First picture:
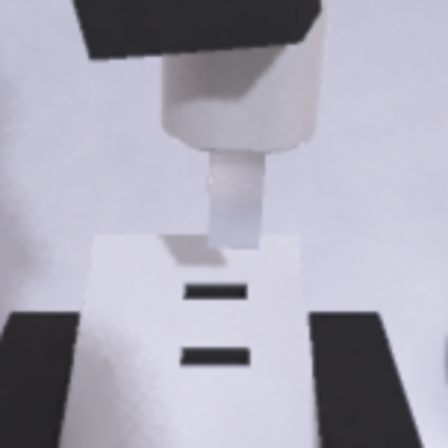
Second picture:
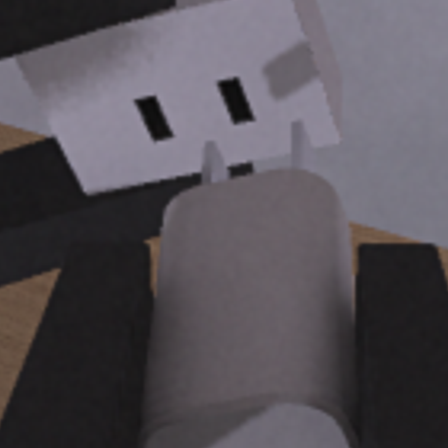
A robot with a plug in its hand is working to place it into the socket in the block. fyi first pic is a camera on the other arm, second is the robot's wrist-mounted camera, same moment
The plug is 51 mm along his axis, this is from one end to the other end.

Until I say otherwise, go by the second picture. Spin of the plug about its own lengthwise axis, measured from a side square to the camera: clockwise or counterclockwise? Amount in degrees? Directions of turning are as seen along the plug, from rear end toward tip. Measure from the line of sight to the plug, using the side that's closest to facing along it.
counterclockwise, 19°
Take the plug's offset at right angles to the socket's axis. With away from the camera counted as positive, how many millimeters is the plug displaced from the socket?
-2.1 mm
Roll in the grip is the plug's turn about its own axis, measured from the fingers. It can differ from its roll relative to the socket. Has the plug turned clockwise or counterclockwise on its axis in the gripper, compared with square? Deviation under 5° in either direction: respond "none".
counterclockwise
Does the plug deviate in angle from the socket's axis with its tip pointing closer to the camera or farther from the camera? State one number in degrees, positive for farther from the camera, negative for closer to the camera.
-1
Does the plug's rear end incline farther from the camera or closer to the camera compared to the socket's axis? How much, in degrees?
farther, 1°
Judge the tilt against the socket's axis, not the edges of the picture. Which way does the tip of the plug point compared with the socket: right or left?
Left
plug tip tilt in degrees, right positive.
-2
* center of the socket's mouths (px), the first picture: (215, 322)
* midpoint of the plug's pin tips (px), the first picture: (232, 218)
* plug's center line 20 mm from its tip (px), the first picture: (240, 73)
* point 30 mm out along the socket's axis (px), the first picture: (214, 106)
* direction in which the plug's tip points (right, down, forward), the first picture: [-0.04, 0.84, 0.54]
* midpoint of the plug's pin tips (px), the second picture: (259, 145)
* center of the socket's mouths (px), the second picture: (194, 110)
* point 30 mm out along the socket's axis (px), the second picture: (171, 253)
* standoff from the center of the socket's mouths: 8.8 mm
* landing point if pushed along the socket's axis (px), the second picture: (263, 107)
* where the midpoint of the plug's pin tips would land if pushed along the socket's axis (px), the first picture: (232, 274)
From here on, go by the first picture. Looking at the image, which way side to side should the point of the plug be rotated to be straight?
Right
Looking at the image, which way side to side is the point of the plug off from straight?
Left
